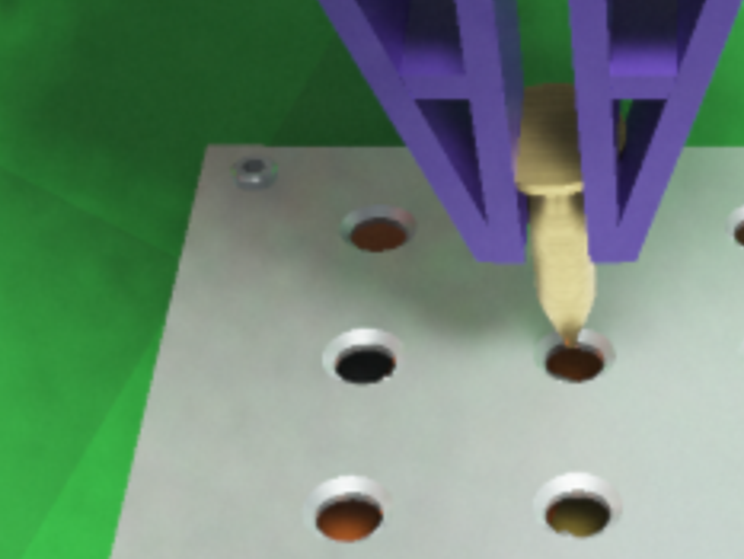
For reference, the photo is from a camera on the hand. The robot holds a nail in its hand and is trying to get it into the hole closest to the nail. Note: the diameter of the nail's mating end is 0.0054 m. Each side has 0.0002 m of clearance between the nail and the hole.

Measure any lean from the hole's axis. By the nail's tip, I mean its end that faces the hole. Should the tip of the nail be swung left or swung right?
It should be swung left.

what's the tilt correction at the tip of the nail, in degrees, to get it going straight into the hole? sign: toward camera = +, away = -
+11°

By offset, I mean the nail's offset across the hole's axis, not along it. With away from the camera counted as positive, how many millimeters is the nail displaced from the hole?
1 mm
